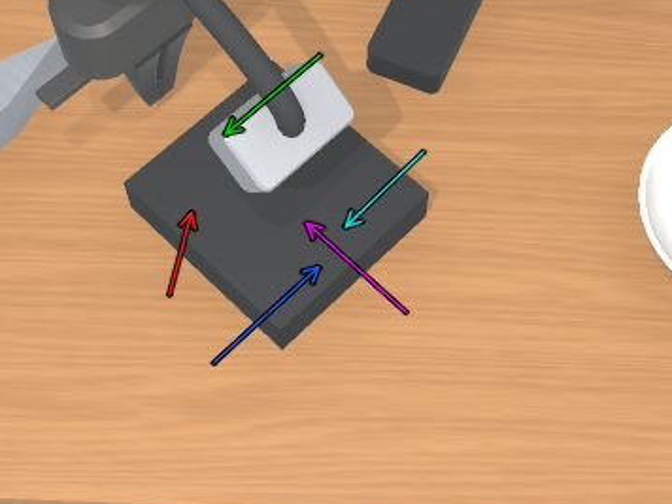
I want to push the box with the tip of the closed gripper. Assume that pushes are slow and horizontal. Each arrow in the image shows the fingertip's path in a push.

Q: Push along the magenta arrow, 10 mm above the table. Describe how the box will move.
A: It slides along with almost no turn.
